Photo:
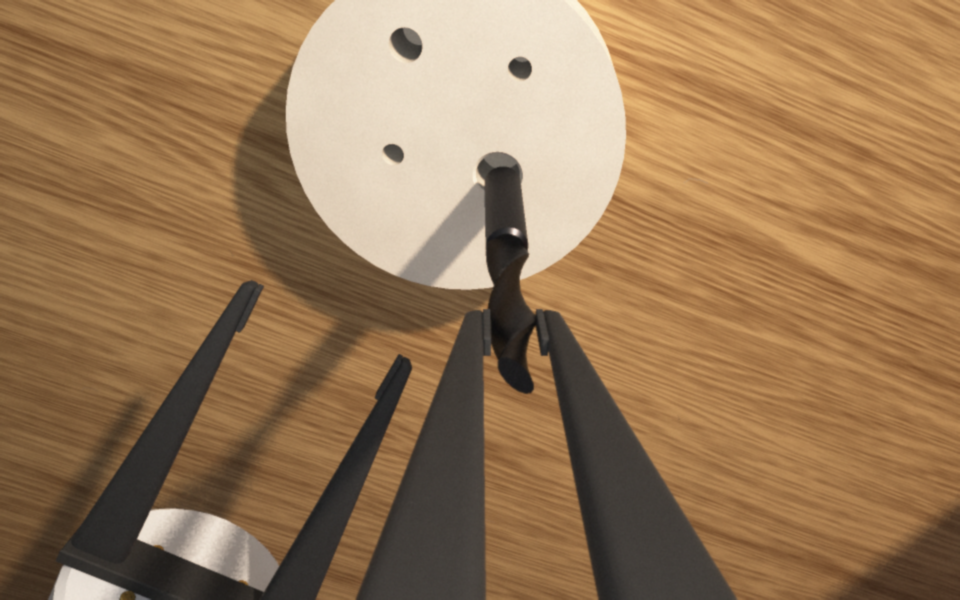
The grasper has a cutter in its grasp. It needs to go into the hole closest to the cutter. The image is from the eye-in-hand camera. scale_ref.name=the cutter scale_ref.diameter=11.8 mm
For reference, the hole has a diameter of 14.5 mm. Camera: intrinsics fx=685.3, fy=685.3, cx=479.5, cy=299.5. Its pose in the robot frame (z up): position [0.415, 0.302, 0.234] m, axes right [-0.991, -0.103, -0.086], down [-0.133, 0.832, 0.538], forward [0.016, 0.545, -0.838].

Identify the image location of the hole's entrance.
[497, 175]
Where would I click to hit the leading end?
[502, 181]
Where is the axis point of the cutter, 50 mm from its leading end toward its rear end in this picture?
[508, 262]
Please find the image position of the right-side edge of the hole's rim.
[519, 179]
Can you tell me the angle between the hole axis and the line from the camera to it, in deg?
23°
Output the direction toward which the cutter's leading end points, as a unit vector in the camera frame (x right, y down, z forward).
[0.00, -0.56, 0.83]
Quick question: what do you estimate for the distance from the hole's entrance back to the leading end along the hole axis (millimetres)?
1.9 mm
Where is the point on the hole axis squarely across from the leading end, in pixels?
[497, 178]
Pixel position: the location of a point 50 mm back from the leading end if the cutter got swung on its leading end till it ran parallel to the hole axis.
[491, 256]
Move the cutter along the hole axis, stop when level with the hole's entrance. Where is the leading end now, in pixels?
[502, 179]
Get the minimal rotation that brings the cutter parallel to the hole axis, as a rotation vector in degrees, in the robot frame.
[1, 5, 0]
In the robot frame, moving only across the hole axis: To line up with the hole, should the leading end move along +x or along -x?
+x
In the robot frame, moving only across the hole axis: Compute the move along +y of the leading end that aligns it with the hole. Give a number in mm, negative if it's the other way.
-1.0
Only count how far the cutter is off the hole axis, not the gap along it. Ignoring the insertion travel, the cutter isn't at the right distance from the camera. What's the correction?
Bring it closer to the camera.
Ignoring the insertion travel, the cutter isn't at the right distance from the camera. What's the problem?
It's too far from the camera.
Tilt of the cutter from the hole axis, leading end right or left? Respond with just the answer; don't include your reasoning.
Left
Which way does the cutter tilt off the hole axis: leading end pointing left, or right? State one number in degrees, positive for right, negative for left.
-5
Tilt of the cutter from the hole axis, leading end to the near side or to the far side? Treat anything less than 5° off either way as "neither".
neither
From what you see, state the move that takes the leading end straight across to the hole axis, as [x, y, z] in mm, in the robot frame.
[1.8, -1.0, 0.0]
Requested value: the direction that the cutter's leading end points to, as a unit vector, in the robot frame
[0.09, -0.02, -1.00]
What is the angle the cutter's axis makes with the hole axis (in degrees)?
5°
